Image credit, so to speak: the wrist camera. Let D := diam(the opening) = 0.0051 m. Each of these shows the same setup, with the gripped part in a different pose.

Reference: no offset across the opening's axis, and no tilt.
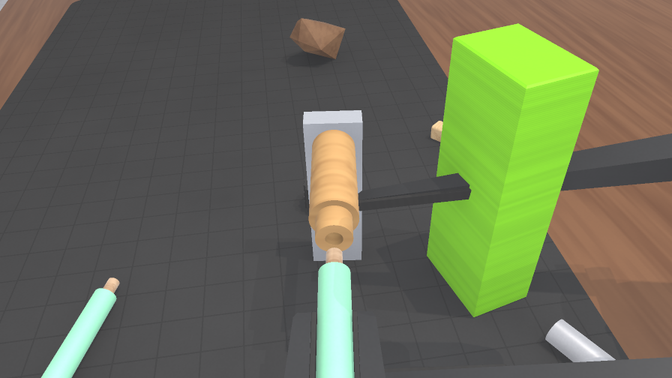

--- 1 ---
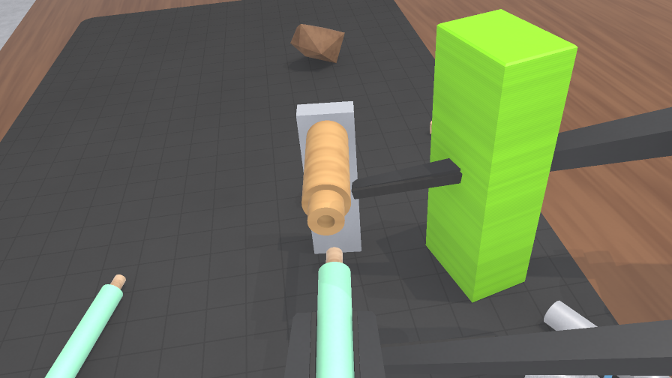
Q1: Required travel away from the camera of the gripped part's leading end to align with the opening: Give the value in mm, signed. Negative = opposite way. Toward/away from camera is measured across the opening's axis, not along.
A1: -1

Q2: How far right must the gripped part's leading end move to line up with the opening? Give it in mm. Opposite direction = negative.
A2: -2
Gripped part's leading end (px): (334, 252)
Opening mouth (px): (326, 221)
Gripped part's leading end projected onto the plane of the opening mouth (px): (334, 224)
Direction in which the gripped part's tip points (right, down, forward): [-0.01, -0.65, 0.76]

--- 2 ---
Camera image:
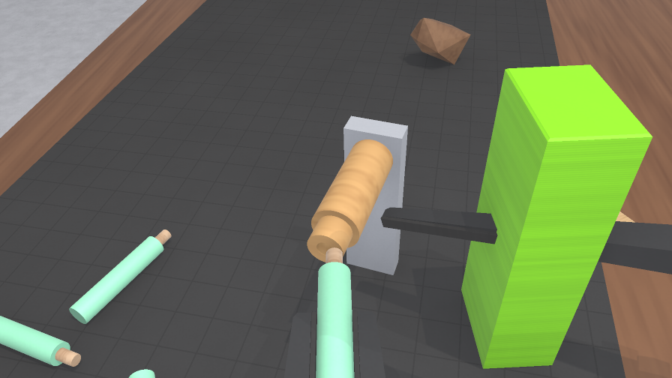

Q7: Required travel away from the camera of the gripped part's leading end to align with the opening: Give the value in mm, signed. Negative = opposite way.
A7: 3

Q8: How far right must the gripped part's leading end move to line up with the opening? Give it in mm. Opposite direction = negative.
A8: -3
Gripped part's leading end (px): (334, 253)
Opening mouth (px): (325, 249)
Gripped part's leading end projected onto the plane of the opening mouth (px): (336, 248)
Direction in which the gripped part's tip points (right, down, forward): [-0.01, -0.64, 0.77]

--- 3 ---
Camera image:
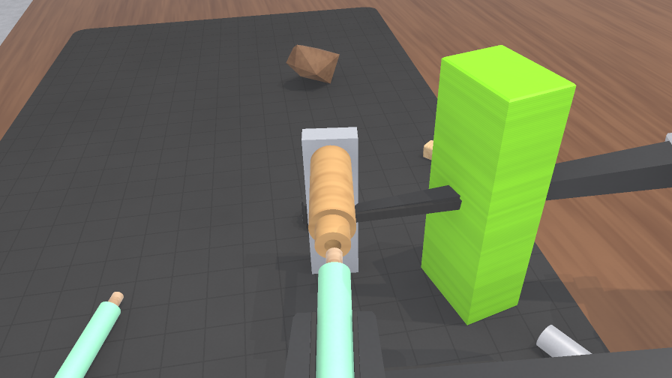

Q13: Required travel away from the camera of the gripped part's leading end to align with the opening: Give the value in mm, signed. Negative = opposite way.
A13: 7

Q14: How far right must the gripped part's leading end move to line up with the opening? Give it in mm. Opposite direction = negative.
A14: 0
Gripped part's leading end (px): (334, 253)
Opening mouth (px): (332, 245)
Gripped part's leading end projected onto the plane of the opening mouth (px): (333, 228)
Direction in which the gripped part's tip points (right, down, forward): [-0.01, -0.64, 0.77]

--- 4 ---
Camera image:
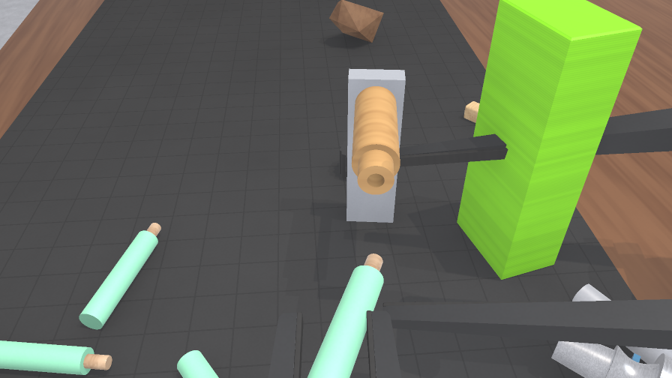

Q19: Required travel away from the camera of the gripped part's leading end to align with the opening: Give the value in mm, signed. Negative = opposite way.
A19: -10

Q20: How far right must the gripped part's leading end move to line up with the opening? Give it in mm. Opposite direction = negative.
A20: 0
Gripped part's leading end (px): (375, 259)
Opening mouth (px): (375, 180)
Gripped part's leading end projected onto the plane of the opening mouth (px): (375, 205)
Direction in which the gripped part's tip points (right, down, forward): [0.32, -0.56, 0.77]

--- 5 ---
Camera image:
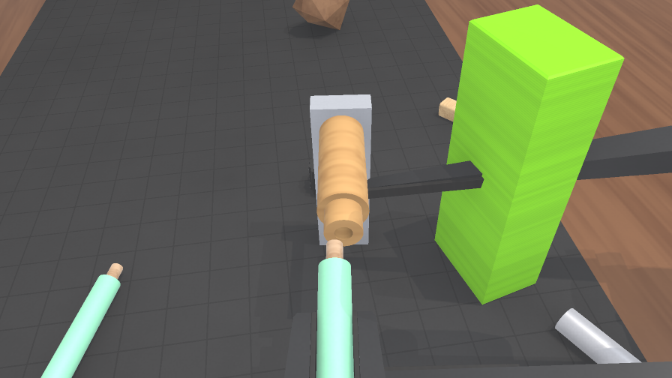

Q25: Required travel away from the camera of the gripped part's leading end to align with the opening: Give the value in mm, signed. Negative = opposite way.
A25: 0

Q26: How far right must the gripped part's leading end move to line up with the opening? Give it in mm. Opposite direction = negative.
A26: 2
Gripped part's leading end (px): (334, 244)
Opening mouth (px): (343, 233)
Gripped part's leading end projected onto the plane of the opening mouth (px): (334, 234)
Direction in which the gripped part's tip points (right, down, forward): [0.00, -0.76, 0.65]

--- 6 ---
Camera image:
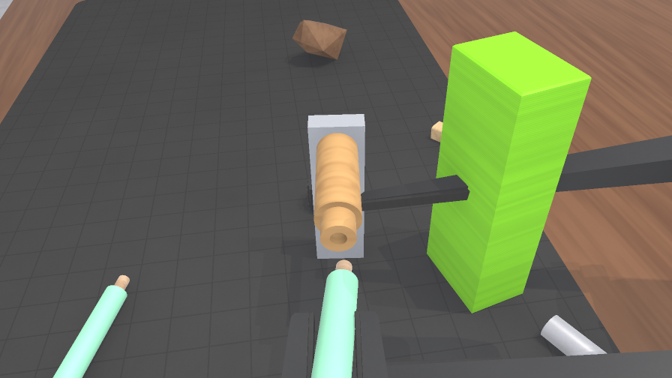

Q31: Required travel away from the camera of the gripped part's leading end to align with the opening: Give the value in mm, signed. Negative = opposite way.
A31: 1

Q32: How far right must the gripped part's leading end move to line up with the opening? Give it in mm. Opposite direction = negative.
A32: -1
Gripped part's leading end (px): (344, 266)
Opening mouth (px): (338, 238)
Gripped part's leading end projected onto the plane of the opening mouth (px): (343, 237)
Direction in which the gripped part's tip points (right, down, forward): [0.08, -0.47, 0.88]

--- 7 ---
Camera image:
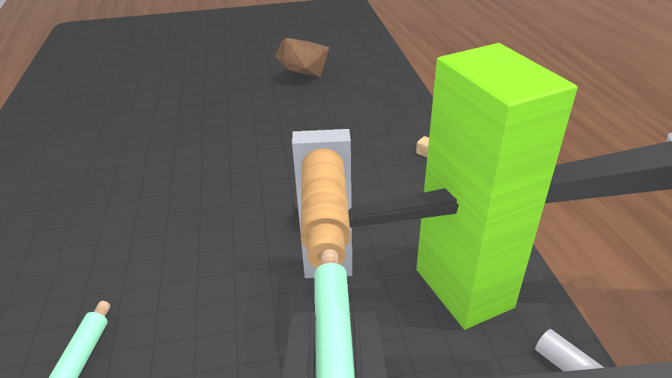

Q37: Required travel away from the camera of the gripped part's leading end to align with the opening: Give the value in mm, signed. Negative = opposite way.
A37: 5

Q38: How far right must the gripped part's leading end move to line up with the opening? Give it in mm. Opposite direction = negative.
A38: -1
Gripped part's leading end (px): (329, 254)
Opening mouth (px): (326, 256)
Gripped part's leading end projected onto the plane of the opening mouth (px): (329, 244)
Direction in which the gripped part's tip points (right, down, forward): [-0.04, -0.62, 0.79]
